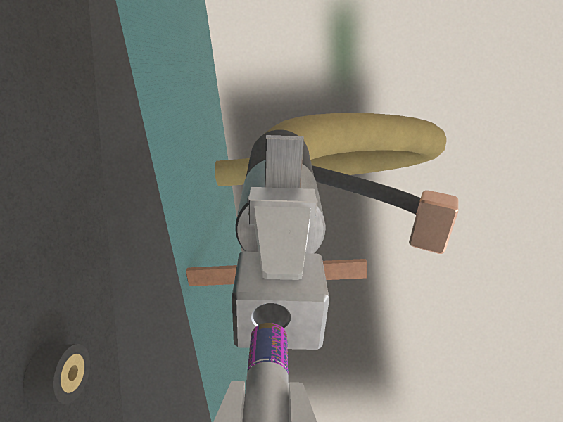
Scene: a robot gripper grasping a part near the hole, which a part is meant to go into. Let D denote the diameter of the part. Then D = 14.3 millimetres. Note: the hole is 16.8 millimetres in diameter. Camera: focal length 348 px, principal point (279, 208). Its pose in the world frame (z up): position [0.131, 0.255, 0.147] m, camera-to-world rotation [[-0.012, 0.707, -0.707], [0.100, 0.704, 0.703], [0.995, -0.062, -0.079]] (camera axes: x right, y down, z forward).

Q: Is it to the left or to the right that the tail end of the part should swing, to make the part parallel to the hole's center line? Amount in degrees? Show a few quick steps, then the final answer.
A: Tip at (269, 335)
30 mm back along its center line: (266, 407)
If it were straight, that would be at (266, 411)
The difference has a component of 0.4 px to the left
At about 3.15 px/mm, that's 0.4 / 3.15 = 0.1 mm
Its tail end leans asin(0.1 / 30) = 0° that way
Final answer: 0 deg
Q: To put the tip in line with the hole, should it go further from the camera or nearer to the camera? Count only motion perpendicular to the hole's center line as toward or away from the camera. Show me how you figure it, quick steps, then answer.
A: Tip at (269, 335), hole at (271, 317)
Gap along the axis ≈ 20.4 mm
Pushed straight in, it lands at (270, 298)
Its miss has a component of 19.0 px nearer to the camera
Scale that way ≈ 1.61 px/mm
Offset = 19.0 / 1.61 = 11.8 mm
Final answer: further
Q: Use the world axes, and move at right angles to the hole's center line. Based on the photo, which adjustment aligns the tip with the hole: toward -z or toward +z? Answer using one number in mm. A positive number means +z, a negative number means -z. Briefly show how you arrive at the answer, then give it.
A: Move to the right ≈ 0.6 mm, along [0.00, 0.13, 0.99]
Move further from the camera ≈ 11.8 mm, along [0.27, 0.95, -0.13]
z: 0.6 × 0.99 + 11.8 × -0.13 = -0.9 mm
Final answer: -0.9
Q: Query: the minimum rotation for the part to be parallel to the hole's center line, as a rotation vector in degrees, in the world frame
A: [0, 0, 4]
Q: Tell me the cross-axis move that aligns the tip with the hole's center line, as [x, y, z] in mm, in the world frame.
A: [3.2, 11.3, -0.9]
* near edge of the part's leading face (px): (269, 321)
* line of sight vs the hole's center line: 47 deg
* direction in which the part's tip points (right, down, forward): [0.00, -0.43, 0.90]
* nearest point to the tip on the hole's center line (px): (270, 355)
